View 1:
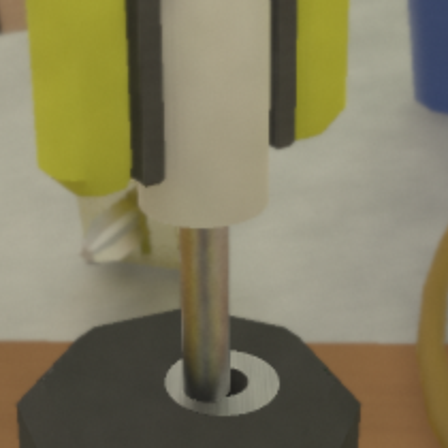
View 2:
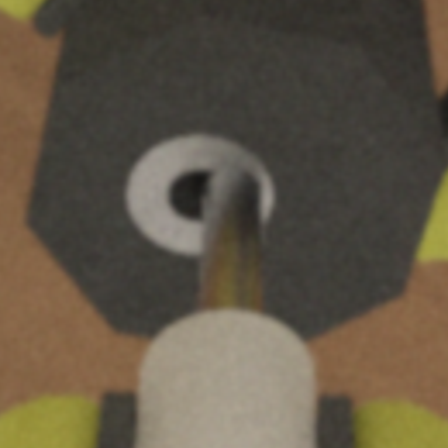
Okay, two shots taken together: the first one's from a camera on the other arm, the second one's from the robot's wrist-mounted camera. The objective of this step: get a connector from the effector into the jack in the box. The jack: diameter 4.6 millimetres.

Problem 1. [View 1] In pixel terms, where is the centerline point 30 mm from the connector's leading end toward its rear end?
[201, 54]

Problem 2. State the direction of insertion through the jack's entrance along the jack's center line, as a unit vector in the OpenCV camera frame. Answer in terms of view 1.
[0.00, 0.93, 0.37]

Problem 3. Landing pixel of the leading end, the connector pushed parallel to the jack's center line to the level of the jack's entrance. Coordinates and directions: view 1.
[206, 396]

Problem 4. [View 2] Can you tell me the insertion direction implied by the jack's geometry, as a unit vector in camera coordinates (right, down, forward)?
[-0.01, -0.42, 0.91]

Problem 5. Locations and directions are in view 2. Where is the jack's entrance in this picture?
[200, 195]

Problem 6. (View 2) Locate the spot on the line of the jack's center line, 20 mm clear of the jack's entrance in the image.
[186, 404]

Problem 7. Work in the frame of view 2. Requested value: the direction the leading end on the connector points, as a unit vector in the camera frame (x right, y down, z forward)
[-0.02, -0.44, 0.90]

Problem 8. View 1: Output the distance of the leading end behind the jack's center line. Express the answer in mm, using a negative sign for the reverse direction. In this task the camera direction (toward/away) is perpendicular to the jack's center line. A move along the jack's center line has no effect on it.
-2.1

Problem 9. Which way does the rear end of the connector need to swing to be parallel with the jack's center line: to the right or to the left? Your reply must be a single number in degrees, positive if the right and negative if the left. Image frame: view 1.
1

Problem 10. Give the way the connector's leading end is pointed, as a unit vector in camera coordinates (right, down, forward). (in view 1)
[0.02, 0.94, 0.35]

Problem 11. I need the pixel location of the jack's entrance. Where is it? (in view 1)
[222, 381]

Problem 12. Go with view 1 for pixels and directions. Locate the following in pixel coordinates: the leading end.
[206, 394]

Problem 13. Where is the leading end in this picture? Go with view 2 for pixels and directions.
[234, 186]

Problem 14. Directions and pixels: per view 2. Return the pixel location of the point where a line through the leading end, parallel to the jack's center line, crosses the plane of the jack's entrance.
[234, 185]

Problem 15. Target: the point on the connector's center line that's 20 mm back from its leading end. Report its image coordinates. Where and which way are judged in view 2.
[227, 401]

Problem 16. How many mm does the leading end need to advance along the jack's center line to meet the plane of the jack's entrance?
0.2 mm

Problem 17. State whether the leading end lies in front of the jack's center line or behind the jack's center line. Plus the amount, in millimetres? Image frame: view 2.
In front, 1.0 mm

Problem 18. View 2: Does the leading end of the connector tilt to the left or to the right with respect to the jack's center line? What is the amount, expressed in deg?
0°
